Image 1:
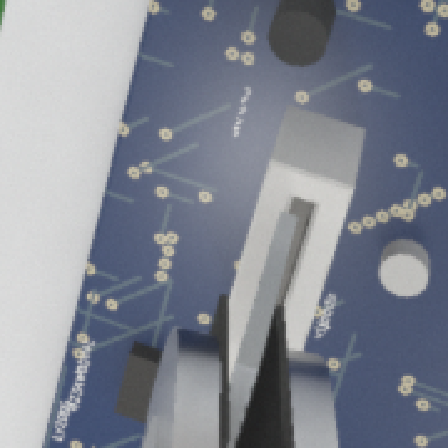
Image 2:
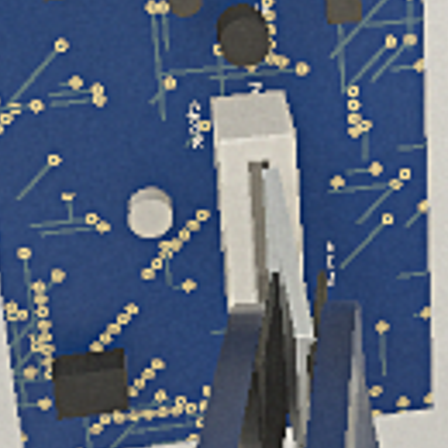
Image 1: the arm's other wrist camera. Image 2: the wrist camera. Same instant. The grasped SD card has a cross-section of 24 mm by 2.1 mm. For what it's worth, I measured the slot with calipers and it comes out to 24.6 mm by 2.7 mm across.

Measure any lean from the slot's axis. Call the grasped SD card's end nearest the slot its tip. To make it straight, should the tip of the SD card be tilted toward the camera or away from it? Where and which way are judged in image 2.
The tip should be tilted 8° away from the camera.
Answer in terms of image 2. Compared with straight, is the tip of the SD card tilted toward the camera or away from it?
The tip is tilted 8° toward the camera.
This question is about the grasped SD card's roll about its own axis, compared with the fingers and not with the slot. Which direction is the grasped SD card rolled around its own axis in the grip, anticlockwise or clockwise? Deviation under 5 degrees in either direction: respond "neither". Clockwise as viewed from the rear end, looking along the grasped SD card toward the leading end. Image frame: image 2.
neither
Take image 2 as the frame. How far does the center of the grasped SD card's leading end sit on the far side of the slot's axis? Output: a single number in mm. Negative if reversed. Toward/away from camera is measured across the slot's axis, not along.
-1
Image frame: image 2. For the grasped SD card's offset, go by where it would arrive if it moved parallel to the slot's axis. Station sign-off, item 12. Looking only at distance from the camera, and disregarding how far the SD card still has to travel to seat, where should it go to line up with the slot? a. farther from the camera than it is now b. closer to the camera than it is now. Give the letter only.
a
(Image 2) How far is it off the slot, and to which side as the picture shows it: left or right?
1 mm to the right
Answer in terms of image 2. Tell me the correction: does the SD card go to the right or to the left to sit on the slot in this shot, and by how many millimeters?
To the left, 1 millimeter
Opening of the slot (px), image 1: (277, 287)
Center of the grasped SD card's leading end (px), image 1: (262, 304)
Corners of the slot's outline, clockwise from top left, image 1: (292, 198), (314, 205), (262, 373), (242, 365)
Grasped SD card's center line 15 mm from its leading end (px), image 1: (241, 377)
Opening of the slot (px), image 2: (264, 245)
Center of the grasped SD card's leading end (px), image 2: (274, 241)
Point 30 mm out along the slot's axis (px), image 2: (292, 376)
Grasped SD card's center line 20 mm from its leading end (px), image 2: (294, 344)
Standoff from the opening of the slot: 2 mm
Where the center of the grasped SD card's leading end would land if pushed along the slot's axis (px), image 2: (272, 234)
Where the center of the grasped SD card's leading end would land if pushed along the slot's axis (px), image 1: (264, 294)
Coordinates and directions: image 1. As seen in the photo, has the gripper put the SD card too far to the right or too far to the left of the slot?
It has put it too far to the left.
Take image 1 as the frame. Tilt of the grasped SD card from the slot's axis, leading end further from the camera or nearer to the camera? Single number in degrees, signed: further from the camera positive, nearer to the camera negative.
8
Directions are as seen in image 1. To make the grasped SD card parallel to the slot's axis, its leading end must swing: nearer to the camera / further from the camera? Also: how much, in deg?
8 degrees nearer
